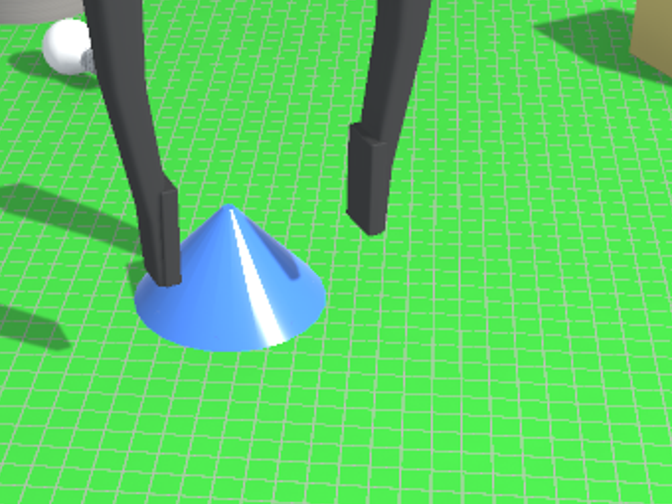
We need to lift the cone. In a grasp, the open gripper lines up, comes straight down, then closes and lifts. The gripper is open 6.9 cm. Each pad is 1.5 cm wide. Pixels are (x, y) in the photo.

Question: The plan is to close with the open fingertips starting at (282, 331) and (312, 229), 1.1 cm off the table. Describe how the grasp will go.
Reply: It slips out as the fingers close.
